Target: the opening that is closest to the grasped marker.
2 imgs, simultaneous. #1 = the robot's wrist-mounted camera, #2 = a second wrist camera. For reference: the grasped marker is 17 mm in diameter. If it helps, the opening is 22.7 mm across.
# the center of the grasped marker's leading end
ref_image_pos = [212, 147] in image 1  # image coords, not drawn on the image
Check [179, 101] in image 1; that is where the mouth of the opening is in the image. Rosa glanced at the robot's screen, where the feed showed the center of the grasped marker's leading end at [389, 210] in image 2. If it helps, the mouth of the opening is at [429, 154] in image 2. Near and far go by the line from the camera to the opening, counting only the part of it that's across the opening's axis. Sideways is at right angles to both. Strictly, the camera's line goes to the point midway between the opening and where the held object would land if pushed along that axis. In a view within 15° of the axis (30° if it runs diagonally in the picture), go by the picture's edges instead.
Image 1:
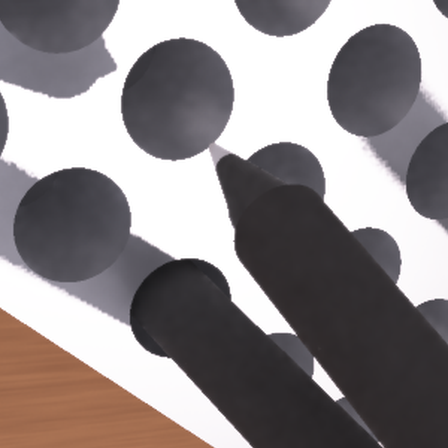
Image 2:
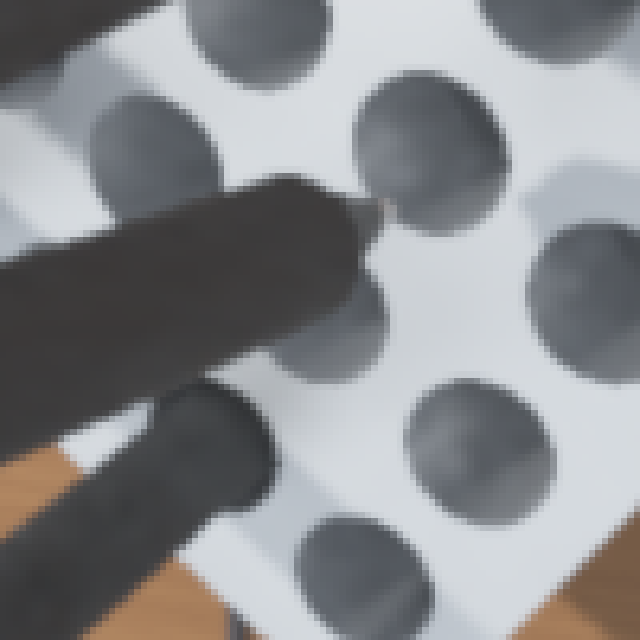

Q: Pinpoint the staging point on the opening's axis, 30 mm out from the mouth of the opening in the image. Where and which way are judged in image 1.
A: [256, 164]
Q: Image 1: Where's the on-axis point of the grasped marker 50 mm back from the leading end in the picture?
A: [356, 322]
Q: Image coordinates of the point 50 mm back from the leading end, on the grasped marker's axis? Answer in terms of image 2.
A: [172, 296]
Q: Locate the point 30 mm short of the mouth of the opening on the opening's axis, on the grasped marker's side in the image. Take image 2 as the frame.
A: [329, 234]
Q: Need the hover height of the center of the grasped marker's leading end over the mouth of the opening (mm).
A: 21.5 mm
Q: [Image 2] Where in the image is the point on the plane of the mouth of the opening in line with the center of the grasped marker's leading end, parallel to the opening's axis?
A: [457, 153]
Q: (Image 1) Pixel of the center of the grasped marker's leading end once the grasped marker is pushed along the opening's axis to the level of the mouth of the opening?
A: [159, 102]
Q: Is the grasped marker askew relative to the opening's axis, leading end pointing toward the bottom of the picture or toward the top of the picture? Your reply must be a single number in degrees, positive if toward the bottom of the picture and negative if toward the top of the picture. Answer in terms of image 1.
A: -7.6
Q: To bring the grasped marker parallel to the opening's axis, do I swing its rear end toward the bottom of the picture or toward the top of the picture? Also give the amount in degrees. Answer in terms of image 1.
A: Up, 7.6 degrees
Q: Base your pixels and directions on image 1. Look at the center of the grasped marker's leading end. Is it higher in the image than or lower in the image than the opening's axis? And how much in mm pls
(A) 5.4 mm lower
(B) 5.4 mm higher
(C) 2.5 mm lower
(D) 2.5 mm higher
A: C
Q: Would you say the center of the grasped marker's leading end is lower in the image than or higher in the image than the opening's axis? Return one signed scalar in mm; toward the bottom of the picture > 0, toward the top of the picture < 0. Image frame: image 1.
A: 2.5
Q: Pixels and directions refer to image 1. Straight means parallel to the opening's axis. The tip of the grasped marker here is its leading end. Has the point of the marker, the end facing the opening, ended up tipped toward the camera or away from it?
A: Toward the camera
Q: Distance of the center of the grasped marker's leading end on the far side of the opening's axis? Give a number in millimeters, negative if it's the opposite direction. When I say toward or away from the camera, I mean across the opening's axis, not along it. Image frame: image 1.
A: -3.1
